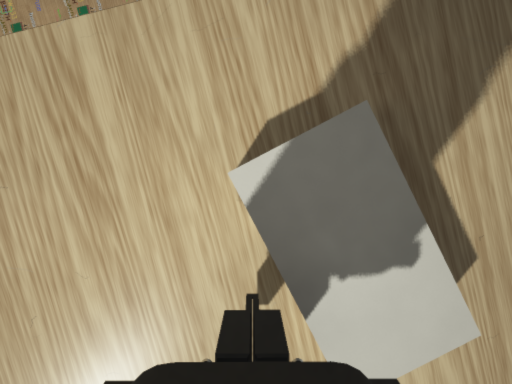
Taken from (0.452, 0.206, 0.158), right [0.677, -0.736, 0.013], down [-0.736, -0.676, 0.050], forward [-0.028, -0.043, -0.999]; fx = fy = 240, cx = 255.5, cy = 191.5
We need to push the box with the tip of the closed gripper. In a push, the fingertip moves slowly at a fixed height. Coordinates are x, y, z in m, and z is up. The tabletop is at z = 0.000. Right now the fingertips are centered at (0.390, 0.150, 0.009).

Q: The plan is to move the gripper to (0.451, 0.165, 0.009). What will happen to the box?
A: It slides, and turns clockwise by about 25° (seen from above).
